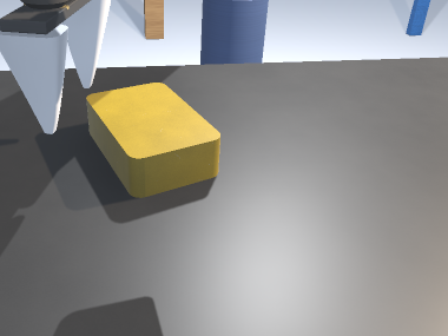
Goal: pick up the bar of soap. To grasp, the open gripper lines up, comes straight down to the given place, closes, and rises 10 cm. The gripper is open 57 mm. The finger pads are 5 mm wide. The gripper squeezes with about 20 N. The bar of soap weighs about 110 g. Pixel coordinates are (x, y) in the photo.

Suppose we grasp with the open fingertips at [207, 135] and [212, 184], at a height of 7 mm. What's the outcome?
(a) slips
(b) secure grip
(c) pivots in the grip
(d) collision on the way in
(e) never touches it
a
